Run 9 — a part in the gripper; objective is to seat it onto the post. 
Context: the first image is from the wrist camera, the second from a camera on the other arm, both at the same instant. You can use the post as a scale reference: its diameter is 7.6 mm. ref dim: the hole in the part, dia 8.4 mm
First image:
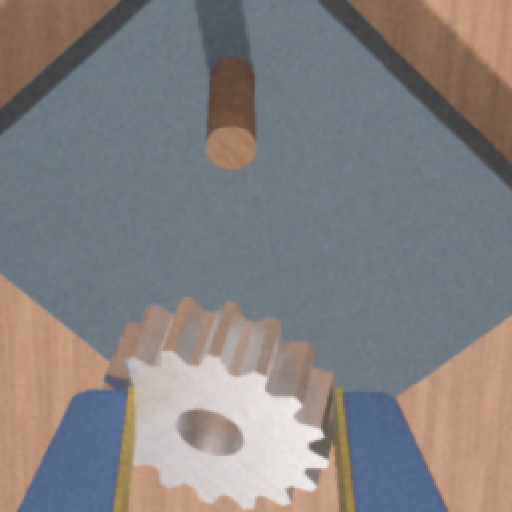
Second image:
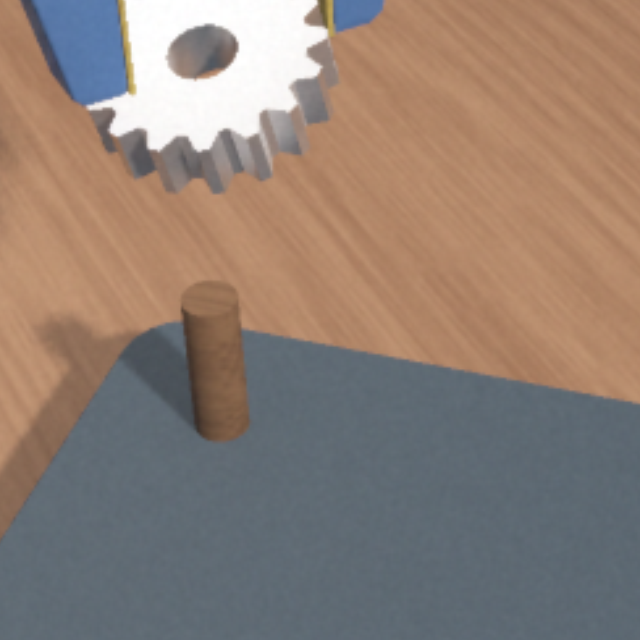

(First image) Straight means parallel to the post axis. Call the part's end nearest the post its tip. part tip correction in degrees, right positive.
-14.2
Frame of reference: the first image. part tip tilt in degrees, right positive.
14.2
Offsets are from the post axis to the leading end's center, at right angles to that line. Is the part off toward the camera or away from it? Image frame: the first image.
away
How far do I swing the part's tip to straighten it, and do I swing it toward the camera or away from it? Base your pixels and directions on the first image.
11.1°, away from the camera
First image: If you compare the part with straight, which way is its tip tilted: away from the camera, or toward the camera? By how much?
Toward the camera, 11.1 degrees
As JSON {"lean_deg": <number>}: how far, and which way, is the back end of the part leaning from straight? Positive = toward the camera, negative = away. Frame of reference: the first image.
{"lean_deg": -11.1}
